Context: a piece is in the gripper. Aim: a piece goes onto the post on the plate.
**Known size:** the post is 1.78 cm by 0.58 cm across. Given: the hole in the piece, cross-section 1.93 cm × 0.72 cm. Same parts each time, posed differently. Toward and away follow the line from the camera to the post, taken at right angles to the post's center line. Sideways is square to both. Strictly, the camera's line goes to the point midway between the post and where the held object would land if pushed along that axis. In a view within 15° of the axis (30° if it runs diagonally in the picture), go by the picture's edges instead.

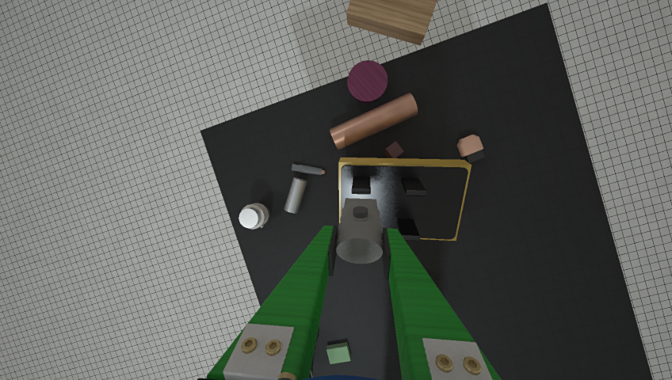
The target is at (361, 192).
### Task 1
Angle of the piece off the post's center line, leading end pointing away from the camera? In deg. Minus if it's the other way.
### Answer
0
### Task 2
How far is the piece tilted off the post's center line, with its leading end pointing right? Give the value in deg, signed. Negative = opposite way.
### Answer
0
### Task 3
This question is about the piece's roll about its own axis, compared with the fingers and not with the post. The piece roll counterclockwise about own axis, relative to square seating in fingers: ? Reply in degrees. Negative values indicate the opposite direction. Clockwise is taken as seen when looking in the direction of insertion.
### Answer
0

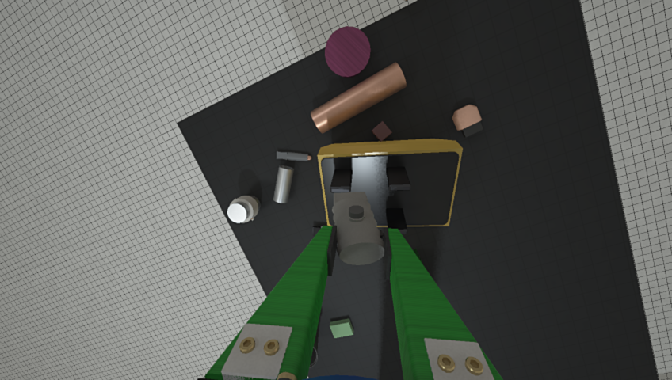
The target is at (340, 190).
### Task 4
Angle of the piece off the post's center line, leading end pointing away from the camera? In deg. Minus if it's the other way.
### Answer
+3
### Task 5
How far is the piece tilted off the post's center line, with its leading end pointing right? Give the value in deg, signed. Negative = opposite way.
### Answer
-10
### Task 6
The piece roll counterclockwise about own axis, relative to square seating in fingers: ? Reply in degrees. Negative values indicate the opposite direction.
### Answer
0

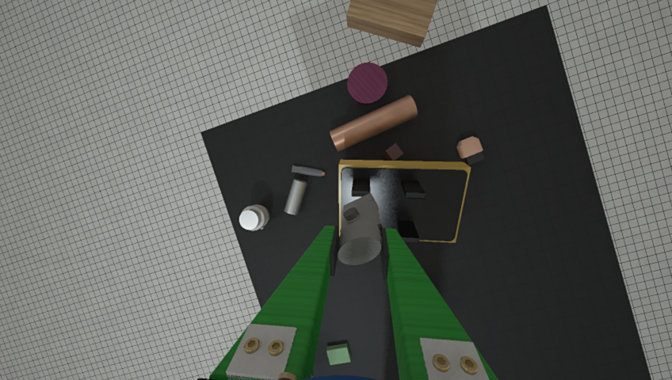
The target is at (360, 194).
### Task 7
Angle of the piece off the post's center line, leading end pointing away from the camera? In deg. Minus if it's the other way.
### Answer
0
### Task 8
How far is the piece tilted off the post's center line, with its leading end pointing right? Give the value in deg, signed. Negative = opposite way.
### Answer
0
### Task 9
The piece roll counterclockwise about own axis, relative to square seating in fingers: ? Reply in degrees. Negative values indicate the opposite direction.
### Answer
+29

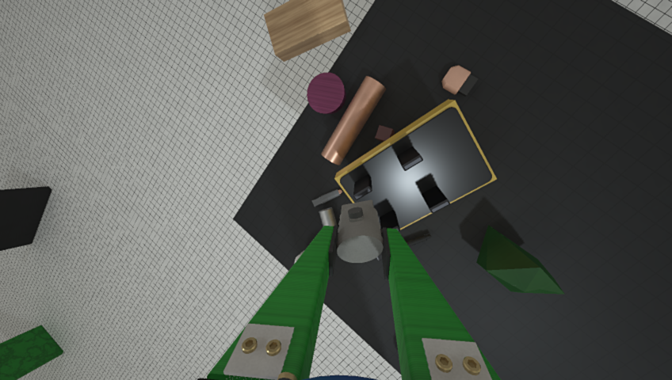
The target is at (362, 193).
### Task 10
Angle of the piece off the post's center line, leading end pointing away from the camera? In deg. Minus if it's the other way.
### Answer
+5
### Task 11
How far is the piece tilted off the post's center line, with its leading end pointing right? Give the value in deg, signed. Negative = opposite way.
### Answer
-2
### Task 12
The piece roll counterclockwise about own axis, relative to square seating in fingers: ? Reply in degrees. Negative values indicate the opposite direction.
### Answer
+12

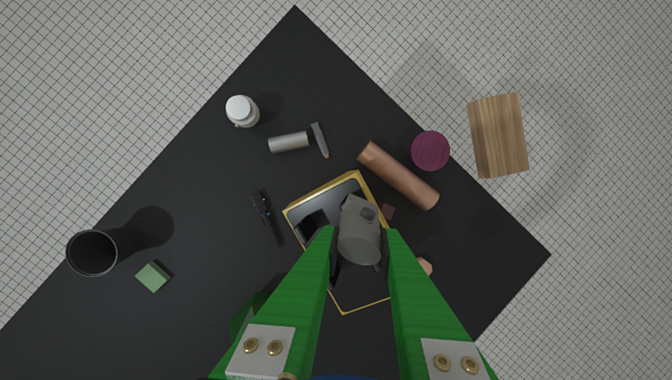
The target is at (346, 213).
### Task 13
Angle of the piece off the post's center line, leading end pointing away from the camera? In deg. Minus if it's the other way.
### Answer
-7
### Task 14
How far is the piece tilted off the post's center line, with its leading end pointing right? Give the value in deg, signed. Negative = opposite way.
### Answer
-9
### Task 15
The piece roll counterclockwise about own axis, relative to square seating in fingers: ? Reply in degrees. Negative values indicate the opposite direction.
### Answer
-23

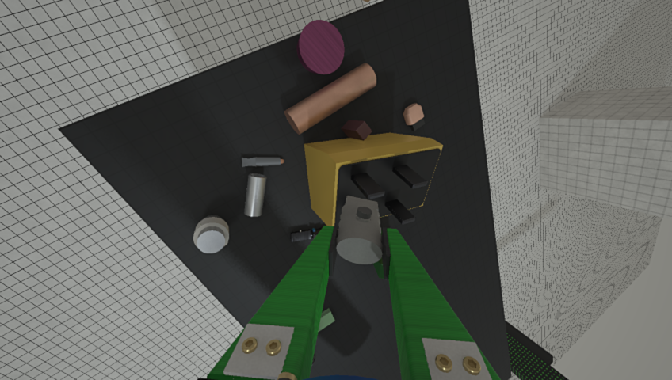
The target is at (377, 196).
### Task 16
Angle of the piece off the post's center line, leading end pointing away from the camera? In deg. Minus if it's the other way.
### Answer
+30
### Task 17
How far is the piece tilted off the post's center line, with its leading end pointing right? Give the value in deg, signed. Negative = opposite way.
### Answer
+15
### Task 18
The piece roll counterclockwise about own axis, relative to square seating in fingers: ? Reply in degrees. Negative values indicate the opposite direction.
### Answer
-11
